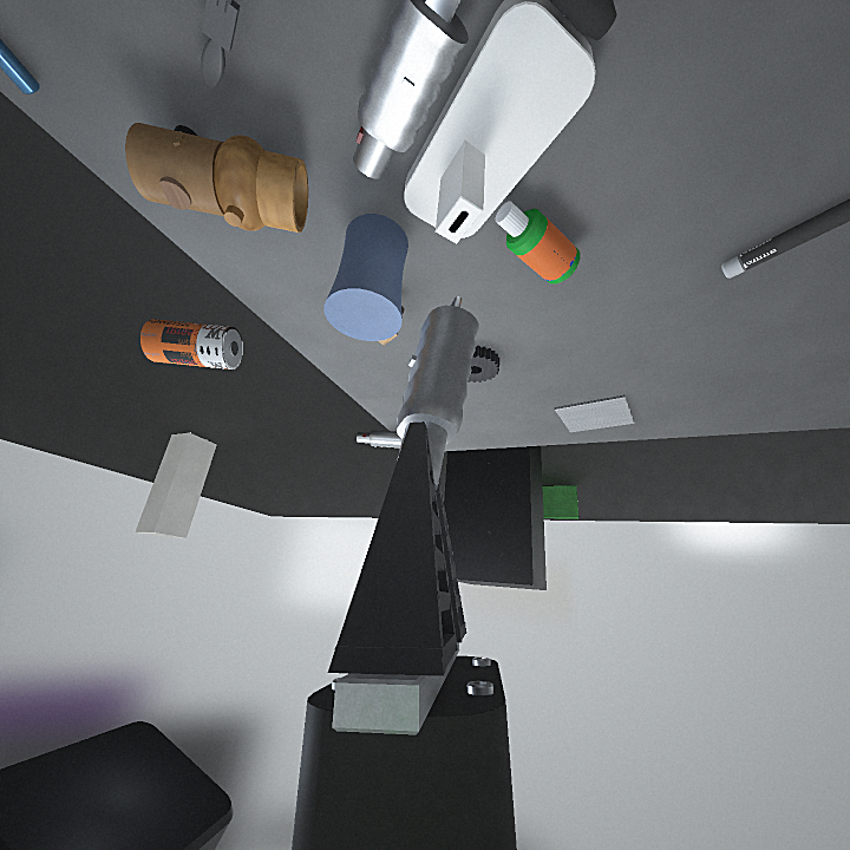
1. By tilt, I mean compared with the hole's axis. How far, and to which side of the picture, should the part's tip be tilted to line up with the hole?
6° to the left
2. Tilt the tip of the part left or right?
Left
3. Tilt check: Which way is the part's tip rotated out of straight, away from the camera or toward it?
The tip is rotated 4° away from the camera.
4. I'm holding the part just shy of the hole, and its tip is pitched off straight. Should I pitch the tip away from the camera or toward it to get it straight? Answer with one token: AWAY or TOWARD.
TOWARD
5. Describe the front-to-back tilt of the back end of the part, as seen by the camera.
Leaning toward the camera
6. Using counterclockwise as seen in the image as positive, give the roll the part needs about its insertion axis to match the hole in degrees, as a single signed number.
-11
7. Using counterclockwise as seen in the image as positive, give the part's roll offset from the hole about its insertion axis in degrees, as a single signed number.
11
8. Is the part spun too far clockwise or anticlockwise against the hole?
anticlockwise
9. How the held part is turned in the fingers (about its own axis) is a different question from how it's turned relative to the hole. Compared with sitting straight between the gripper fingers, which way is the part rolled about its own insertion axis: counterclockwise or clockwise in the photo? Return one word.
clockwise
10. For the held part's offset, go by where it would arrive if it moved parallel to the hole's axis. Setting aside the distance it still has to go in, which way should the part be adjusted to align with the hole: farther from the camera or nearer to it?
Nearer
